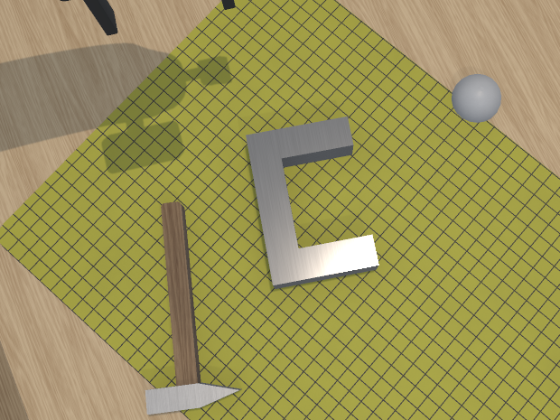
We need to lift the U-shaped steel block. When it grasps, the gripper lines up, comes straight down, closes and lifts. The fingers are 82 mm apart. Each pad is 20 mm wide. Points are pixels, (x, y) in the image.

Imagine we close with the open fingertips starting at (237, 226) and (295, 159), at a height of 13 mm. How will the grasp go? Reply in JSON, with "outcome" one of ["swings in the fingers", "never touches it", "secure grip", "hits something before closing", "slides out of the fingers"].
{"outcome": "hits something before closing"}
